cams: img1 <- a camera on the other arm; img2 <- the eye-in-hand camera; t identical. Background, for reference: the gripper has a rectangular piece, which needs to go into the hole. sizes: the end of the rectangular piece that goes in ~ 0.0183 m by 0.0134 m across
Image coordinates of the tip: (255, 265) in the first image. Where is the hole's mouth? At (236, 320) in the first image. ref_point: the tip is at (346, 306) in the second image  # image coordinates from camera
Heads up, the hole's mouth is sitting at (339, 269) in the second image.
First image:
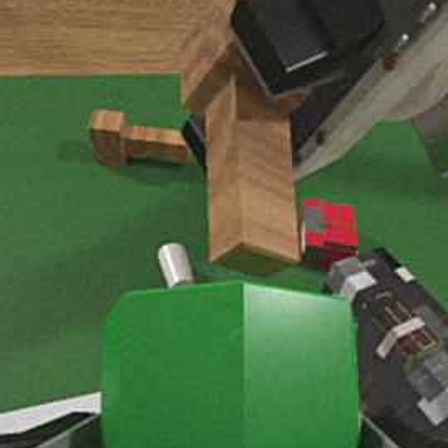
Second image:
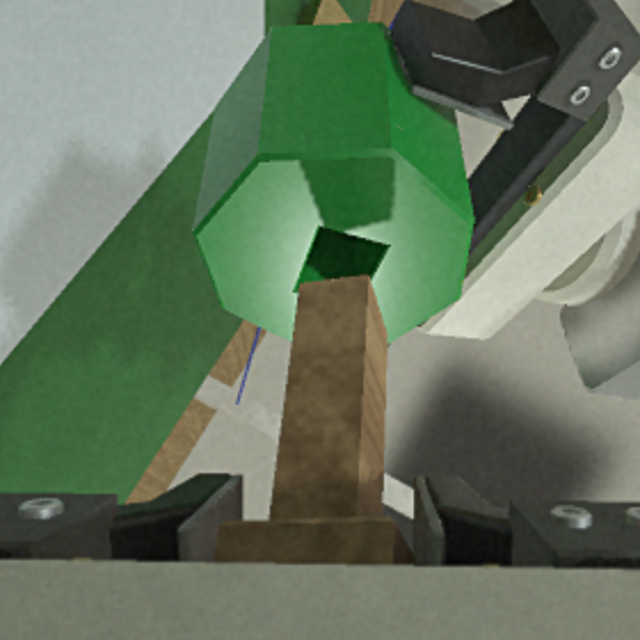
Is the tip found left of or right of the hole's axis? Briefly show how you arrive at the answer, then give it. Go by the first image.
Tip at (255, 265), hole at (236, 320)
Gap along the axis ≈ 14.2 mm
Pushed straight in, it lands at (255, 320)
Its miss has a component of 19.0 px right
Scale that way ≈ 4.06 px/mm
Offset = 19.0 / 4.06 = 4.7 mm
Answer: Right
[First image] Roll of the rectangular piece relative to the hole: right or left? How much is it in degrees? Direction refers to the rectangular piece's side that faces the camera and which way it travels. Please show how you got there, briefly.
Across its tip, its midline runs from (228, 257) to (279, 272)
Matched to the hole, that would run from (222, 265) to (287, 265)
So it's rolled about 33° right
Answer: Right, 33°
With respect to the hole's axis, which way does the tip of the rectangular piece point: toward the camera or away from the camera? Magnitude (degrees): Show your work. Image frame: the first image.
Tip at (255, 265)
50 mm back along its center line: (246, 93)
If it were straight, that would be at (253, 85)
The difference has a component of 8.1 px away from the camera
At about 3.0 px/mm, that's 8.1 / 3.0 = 2.7 mm
Its tail end leans asin(2.7 / 50) = 3° that way, so its tip points toward the camera
Answer: Toward, 3°
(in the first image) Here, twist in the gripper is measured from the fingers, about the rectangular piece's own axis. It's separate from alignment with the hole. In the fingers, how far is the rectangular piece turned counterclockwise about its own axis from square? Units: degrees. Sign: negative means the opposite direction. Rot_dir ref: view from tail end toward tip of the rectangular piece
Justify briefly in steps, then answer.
Across its tip, its midline runs from (228, 257) to (279, 272)
Square in the fingers, that would run from (225, 260) to (283, 269)
So it's rolled about 13° counterclockwise
Answer: 13
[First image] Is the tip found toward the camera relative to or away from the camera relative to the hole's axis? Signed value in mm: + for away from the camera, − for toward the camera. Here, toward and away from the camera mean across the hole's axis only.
0.4
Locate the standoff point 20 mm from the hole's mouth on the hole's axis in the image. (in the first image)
(236, 242)
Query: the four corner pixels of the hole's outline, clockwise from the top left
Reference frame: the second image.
(319, 227), (387, 246), (355, 305), (295, 291)
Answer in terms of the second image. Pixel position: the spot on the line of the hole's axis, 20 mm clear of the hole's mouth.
(339, 343)
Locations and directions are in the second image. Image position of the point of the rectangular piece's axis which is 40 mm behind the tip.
(332, 498)
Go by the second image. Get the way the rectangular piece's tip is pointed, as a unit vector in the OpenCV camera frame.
[0.04, -0.88, 0.48]
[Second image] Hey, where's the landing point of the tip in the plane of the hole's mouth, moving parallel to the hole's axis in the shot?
(346, 254)
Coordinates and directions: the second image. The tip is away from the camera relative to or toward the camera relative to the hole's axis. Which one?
Toward
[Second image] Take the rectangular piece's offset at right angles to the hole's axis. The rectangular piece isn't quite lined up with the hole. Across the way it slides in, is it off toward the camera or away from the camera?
toward
